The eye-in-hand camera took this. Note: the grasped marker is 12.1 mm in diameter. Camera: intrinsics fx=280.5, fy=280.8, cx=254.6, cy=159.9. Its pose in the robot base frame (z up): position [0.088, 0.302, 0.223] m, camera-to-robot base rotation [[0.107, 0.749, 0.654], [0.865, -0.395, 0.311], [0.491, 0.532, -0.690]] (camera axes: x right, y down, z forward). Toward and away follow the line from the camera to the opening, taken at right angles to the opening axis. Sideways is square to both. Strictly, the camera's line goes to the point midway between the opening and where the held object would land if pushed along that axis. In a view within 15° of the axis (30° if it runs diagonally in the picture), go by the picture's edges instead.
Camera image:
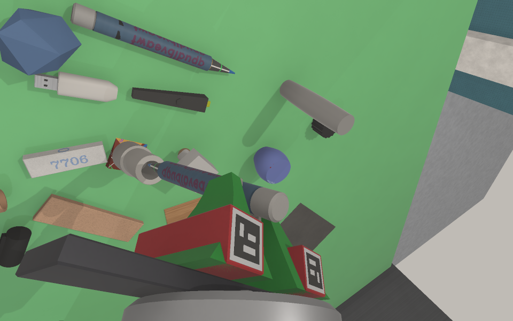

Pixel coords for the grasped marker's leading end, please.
[148, 164]
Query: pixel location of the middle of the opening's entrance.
[151, 170]
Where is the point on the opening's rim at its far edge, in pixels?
[159, 175]
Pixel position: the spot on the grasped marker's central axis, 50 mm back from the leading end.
[186, 177]
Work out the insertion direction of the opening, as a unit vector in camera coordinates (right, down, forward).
[-0.63, -0.19, 0.75]
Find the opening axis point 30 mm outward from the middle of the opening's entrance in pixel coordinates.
[168, 180]
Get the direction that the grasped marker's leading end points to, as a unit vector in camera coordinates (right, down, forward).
[-0.70, -0.13, 0.70]
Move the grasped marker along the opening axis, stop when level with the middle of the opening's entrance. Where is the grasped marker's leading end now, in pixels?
[148, 164]
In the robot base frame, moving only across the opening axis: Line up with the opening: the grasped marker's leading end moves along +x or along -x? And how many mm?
+x, 4.5 mm
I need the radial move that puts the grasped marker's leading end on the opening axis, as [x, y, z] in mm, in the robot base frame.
[4.5, 0.2, 1.3]
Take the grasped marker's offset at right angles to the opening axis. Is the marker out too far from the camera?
No
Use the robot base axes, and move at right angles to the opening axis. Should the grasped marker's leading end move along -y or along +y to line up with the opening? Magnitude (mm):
+y, 0.2 mm
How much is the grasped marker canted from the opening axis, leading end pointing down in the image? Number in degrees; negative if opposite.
6
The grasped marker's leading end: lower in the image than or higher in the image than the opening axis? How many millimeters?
higher, 2.2 mm
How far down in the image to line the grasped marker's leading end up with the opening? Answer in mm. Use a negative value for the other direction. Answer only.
2.2
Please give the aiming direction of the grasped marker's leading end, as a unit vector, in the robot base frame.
[0.29, -0.33, -0.90]
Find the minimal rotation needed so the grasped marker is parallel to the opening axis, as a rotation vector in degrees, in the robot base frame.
[6, 1, 1]
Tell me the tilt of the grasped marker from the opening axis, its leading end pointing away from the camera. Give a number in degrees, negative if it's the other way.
-2
